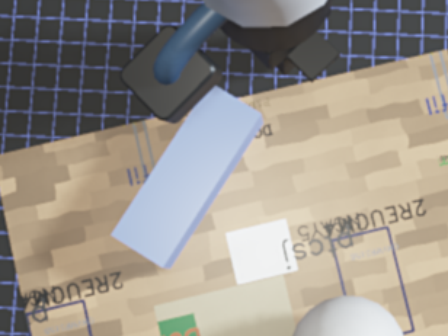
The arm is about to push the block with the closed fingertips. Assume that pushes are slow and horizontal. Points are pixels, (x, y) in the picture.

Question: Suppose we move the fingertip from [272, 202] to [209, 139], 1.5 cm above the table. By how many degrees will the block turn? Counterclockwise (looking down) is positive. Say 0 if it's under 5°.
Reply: 31
